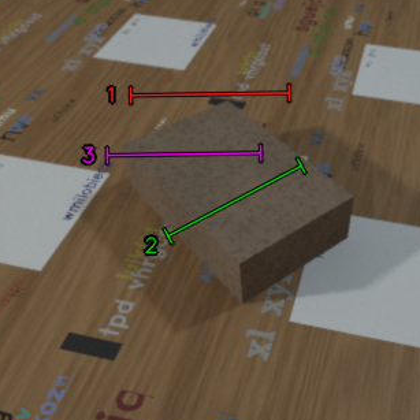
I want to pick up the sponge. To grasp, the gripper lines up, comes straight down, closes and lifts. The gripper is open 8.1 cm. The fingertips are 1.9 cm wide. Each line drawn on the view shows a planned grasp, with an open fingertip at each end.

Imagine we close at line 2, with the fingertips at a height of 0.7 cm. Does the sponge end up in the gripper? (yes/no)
yes
